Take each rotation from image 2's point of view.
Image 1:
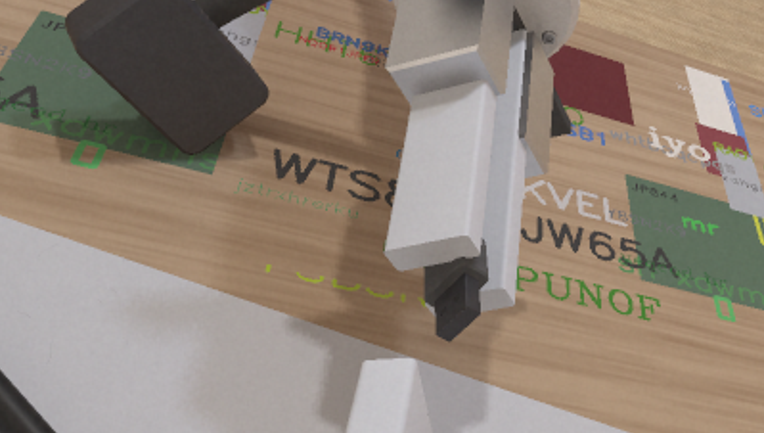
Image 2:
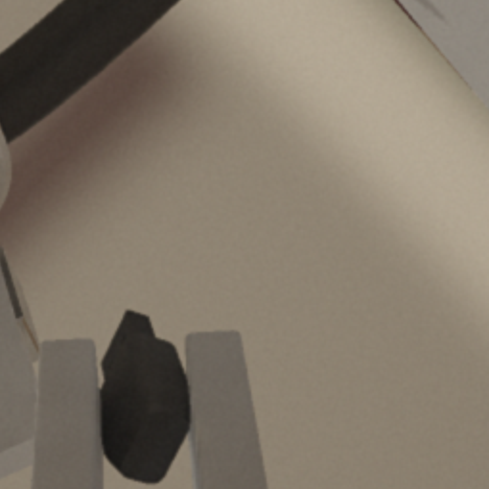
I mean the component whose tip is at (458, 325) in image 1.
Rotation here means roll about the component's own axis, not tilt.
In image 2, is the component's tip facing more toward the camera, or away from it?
Away
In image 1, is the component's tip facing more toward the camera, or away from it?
Toward
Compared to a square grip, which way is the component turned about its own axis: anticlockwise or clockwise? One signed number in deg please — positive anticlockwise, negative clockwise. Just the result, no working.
-27
